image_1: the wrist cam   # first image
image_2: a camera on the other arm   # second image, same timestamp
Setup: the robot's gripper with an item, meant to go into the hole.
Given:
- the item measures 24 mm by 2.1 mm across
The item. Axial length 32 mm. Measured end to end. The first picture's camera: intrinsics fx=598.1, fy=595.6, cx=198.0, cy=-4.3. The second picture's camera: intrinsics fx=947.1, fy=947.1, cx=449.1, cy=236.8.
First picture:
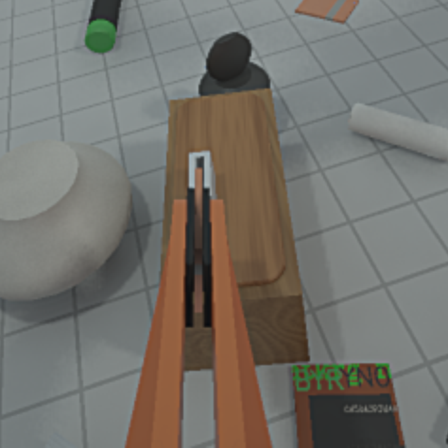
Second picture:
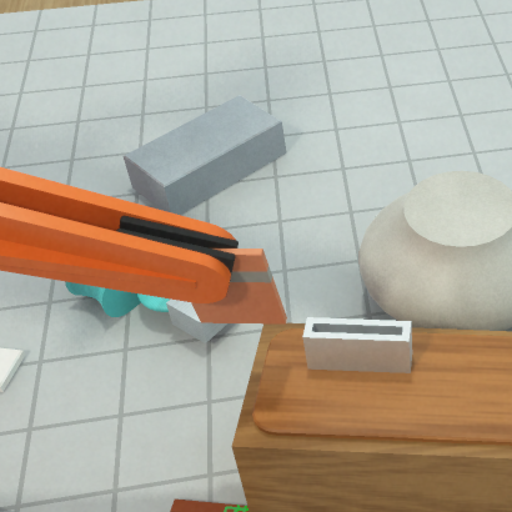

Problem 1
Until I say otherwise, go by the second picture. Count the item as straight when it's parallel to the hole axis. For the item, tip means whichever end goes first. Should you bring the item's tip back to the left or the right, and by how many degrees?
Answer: The left, 5°

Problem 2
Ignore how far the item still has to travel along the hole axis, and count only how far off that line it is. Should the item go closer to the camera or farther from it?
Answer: Closer

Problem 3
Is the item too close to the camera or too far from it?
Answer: Too far

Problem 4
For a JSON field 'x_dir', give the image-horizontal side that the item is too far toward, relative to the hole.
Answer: left

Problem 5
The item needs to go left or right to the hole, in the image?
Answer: Right

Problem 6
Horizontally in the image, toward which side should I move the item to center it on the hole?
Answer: The right.

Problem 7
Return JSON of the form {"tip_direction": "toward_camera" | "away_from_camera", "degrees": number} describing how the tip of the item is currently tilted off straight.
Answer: {"tip_direction": "away_from_camera", "degrees": 8}

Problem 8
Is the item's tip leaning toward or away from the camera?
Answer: It's leaning away from the camera.
